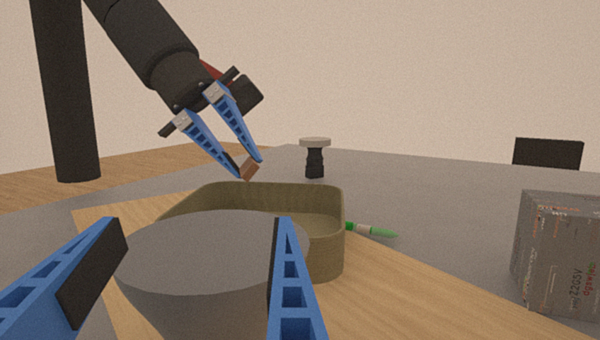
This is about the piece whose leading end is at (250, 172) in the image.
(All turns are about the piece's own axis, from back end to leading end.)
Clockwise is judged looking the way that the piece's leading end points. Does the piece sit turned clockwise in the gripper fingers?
Yes
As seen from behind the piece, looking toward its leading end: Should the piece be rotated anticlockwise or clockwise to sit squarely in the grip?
Anticlockwise
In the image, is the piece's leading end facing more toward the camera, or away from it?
Toward
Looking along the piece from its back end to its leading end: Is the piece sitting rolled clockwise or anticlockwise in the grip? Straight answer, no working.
Clockwise
